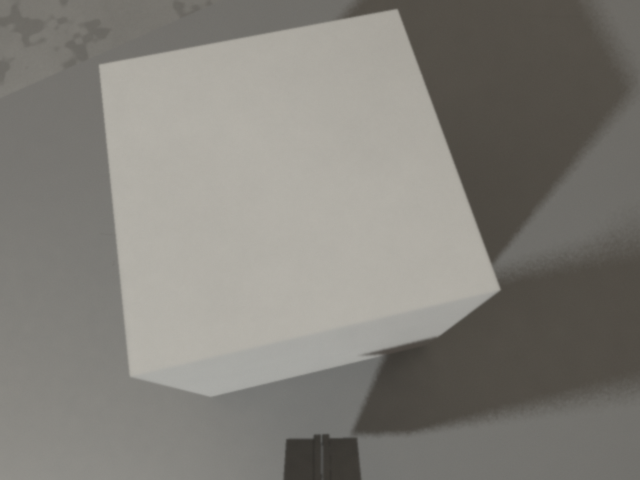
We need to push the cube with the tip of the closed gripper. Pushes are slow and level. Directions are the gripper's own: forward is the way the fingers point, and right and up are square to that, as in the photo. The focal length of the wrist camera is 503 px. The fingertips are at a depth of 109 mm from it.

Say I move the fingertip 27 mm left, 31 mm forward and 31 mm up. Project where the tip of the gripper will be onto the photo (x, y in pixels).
[210, 278]

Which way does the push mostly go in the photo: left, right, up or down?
up

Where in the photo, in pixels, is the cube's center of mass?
[291, 229]

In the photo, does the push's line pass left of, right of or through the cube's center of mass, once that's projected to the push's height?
Left of it

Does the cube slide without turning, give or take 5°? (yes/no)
no
